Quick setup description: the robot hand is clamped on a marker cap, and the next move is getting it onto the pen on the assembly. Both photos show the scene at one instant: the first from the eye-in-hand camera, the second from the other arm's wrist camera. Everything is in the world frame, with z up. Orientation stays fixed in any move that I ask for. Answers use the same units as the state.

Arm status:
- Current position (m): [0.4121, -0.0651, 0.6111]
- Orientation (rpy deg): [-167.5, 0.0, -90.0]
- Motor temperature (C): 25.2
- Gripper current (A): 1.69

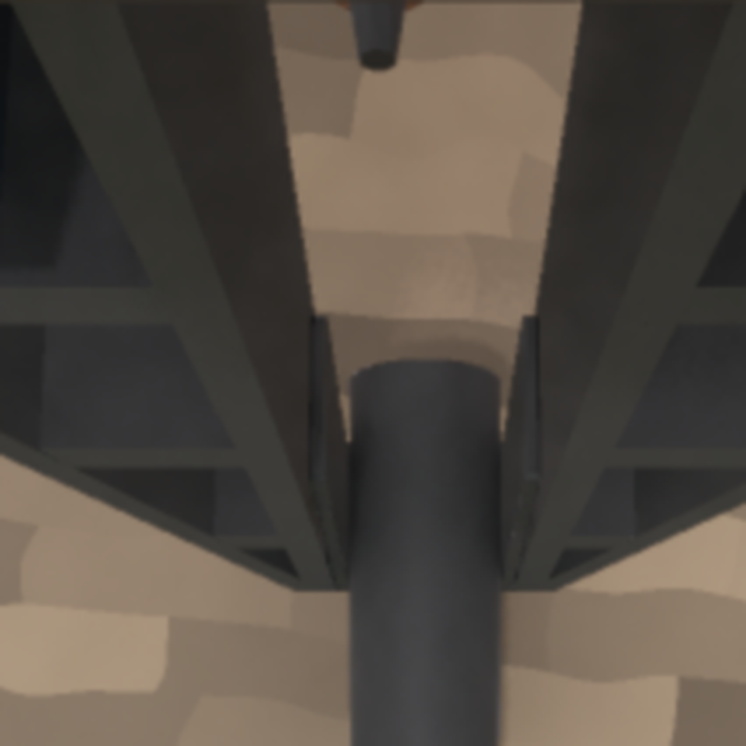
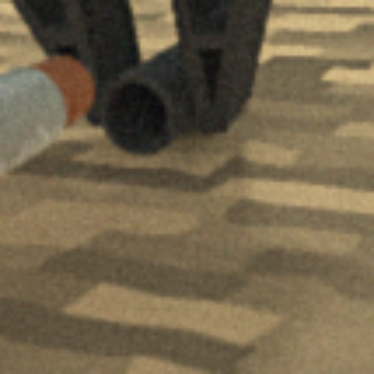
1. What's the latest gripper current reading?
1.69 A
